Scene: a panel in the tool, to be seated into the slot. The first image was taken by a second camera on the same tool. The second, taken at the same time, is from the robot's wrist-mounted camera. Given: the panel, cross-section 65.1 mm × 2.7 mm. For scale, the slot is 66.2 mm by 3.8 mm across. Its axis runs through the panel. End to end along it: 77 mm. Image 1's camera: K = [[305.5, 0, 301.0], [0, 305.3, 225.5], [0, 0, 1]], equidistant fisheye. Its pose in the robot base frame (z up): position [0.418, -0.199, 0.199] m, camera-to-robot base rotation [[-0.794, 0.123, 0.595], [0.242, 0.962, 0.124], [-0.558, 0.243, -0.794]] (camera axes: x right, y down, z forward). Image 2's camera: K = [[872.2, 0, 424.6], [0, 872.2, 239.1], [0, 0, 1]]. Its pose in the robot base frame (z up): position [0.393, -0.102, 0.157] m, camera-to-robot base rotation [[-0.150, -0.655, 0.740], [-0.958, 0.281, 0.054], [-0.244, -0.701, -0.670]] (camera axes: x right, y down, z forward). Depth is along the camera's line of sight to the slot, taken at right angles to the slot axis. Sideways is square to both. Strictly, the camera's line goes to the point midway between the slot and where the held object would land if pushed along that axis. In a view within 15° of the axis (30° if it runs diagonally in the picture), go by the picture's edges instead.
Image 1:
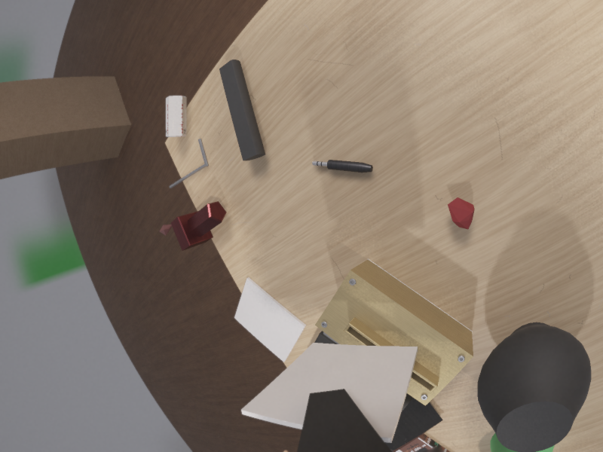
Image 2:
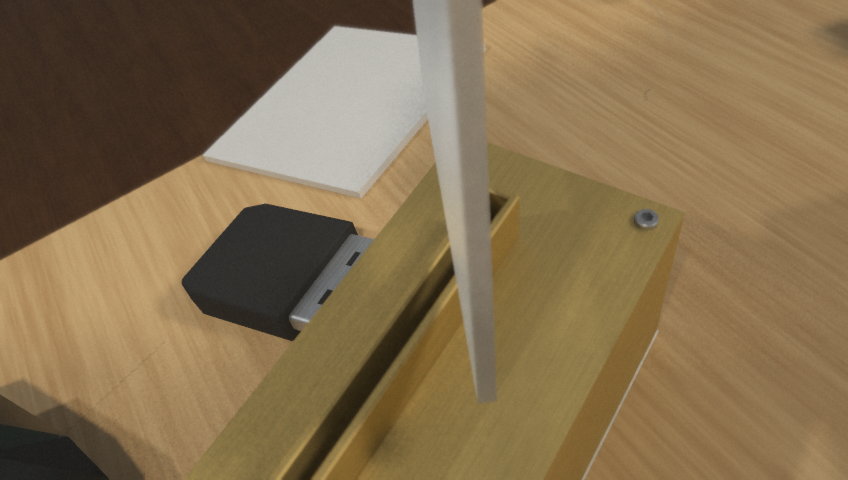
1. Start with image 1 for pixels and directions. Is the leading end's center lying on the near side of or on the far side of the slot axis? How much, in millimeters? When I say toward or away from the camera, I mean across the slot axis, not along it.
2.1 mm to the near side

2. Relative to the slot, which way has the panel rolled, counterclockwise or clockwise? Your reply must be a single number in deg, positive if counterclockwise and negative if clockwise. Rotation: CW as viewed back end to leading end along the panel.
37.4

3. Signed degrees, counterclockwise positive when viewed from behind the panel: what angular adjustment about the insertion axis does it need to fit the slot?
-37.4

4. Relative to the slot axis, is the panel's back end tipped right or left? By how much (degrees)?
2.4° right

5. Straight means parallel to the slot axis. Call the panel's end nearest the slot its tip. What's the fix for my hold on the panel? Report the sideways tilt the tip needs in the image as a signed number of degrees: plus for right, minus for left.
2.4°

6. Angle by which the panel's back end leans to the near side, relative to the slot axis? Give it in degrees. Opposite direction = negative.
0.0

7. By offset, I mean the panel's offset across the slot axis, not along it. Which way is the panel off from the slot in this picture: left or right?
left
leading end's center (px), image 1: (363, 347)
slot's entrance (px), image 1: (390, 359)
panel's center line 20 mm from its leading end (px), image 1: (353, 363)
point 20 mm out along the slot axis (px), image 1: (382, 376)
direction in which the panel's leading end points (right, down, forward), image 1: [0.44, -0.09, 0.89]
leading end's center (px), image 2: (454, 224)
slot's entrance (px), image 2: (399, 331)
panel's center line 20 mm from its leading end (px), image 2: (447, 137)
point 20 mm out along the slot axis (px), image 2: (387, 250)
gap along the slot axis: 6.4 mm
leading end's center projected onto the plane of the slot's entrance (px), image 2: (456, 249)
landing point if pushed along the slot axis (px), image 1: (366, 342)
